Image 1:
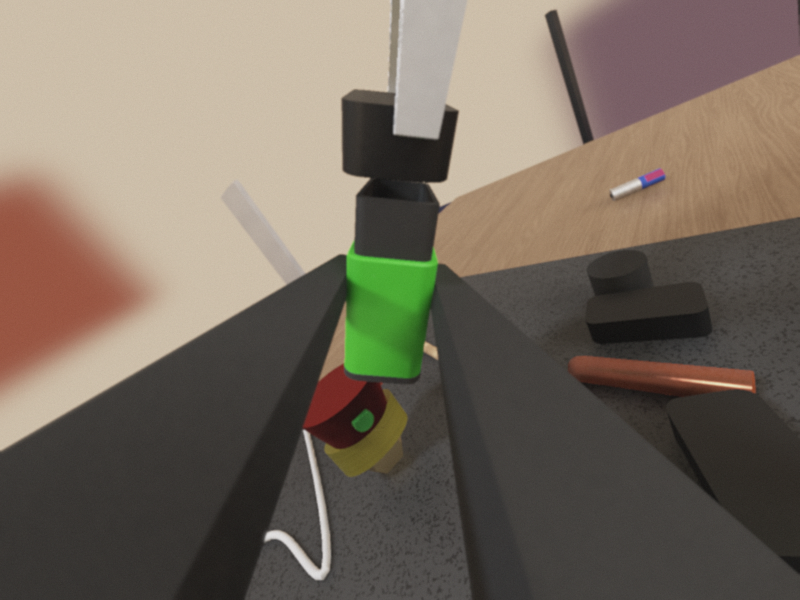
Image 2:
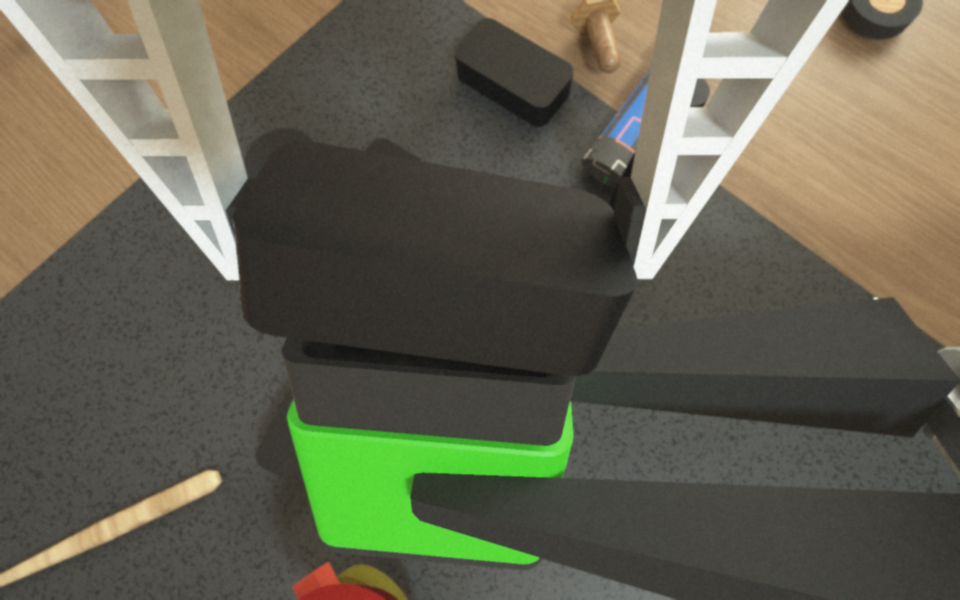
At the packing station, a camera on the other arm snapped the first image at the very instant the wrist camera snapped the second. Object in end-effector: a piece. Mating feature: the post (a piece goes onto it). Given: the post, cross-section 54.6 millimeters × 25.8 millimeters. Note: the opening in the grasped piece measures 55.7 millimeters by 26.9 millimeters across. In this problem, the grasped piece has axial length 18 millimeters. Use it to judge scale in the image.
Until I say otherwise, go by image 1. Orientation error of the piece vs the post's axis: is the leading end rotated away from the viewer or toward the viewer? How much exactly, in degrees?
Away, 9°

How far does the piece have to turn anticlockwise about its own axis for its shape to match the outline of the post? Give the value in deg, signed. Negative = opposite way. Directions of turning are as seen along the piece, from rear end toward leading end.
-4

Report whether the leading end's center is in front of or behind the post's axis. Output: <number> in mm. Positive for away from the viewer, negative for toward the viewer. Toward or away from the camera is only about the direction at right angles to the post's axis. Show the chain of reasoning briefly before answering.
Image 1: leading end at (392, 157), post at (399, 188)
Image 2: leading end at (432, 295), post at (435, 325)
Let g be the gap along the axis, d the offset away from image 1's camera, and s the offset to the right in image 1
s ≈ -3.2 mm
In image 1 it looks 10.3 mm out along the axis: 0.99 g + 0.13 d = 10.3
In image 2 it looks -0.5 mm across the axis (right is positive): -0.99 d + 0.12 s = -0.5
Solving: g = 10.4 mm, d = 0.1 mm
Answer: 0.1

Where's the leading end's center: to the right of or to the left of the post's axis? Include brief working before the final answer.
Leading end at (392, 157), post at (399, 188)
Gap along the axis ≈ 10.4 mm
Pushed straight on, it lands at (390, 187)
Its miss has a component of 8.8 px to the left
Scale that way ≈ 2.71 px/mm
Offset = 8.8 / 2.71 = 3.2 mm
Answer: Left
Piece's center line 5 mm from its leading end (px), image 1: (393, 141)
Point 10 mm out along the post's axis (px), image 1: (401, 159)
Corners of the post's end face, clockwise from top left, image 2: (317, 275), (570, 296), (578, 387), (275, 361)
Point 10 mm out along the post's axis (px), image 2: (434, 286)
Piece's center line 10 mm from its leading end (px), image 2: (440, 250)
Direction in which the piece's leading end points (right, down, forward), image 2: [-0.19, 0.75, 0.63]
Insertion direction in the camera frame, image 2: [-0.05, 0.77, 0.64]
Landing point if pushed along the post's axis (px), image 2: (432, 337)
